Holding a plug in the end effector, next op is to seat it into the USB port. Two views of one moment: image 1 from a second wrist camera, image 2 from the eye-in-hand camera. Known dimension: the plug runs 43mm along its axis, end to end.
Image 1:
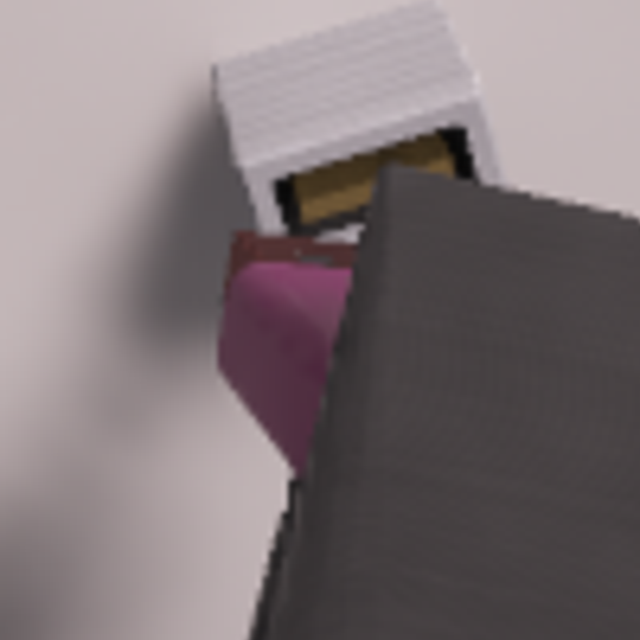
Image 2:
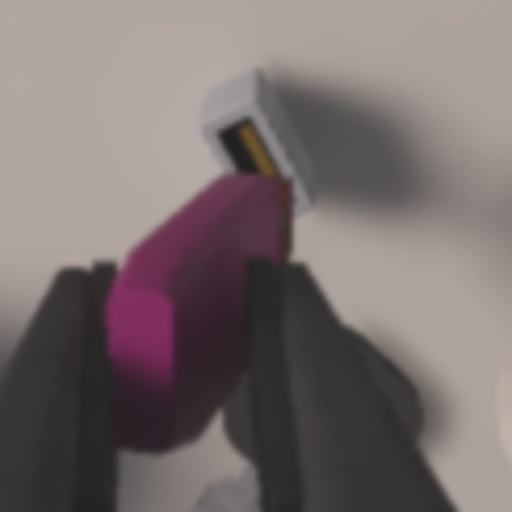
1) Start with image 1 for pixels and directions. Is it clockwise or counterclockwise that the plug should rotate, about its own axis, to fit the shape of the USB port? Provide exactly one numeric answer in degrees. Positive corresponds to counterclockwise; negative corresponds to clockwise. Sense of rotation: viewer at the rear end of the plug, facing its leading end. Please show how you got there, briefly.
Across its leading end, its midline runs from [320, 314] to [333, 239]
Matched to the USB port, that would run from [338, 311] to [315, 241]
So it's rolled about 28° clockwise
Final answer: +28
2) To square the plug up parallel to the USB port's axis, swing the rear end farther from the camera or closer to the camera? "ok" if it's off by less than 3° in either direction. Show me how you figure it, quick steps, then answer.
Leading end at [326, 276]
10 mm back along its center line: [375, 325]
If it were straight, that would be at [353, 365]
The difference has a component of 27.8 px closer to the camera
At about 15.66 px/mm, that's 27.8 / 15.66 = 1.8 mm
Its rear end leans asin(1.8 / 10) = 10° that way, so its leading end points farther from the camera
Final answer: Farther
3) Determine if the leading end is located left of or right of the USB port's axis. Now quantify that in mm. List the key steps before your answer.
Leading end at [326, 276], USB port at [376, 183]
Gap along the axis ≈ 8.8 mm
Pushed straight in, it lands at [305, 206]
Its miss has a component of 74.2 px left
Scale that way ≈ 16.52 px/mm
Offset = 74.2 / 16.52 = 4.5 mm
Final answer: 4.5 mm left
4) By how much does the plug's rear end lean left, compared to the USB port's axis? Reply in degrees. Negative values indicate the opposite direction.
-10
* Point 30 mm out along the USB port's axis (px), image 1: [472, 451]
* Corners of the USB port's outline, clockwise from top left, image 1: [269, 180], [463, 121], [481, 187], [289, 245]
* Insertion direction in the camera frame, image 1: [-0.21, -0.43, 0.88]
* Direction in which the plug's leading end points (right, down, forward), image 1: [-0.33, -0.21, 0.92]
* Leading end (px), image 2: [274, 226]
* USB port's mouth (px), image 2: [256, 167]
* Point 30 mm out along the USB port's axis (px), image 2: [249, 267]
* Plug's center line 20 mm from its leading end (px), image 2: [222, 283]
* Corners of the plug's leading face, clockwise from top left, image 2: [255, 173], [294, 176], [292, 278], [254, 274]
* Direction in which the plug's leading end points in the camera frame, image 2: [0.29, -0.25, 0.92]
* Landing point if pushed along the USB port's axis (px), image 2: [274, 199]
